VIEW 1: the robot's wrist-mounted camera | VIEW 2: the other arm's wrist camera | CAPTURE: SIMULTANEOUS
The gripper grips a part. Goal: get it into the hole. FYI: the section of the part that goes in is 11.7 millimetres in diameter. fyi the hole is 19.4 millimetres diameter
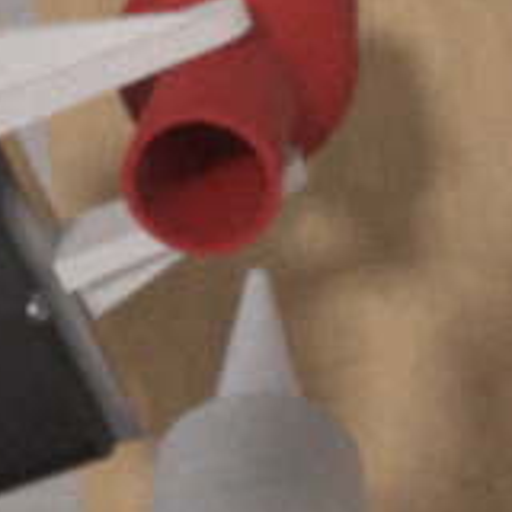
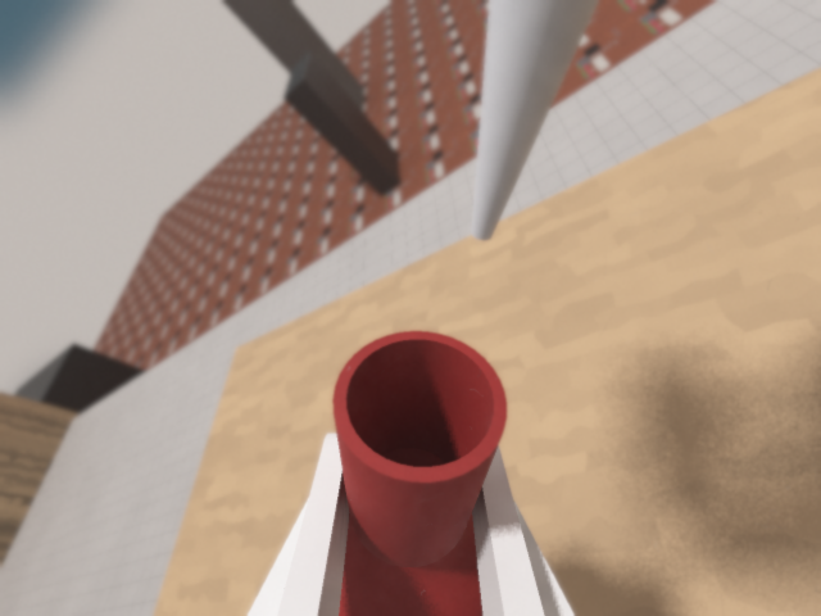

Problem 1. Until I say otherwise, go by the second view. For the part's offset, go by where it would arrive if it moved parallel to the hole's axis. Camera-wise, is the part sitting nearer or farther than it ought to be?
farther
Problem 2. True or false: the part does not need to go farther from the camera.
True
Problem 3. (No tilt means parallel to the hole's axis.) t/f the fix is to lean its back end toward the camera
true
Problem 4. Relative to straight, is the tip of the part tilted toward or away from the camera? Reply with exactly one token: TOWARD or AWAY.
TOWARD
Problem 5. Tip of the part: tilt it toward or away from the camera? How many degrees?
Away, 4°
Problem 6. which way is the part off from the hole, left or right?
right
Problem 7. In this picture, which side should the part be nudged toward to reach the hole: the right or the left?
It should be nudged toward the left.
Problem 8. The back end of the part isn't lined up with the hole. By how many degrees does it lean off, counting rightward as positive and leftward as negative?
+3°
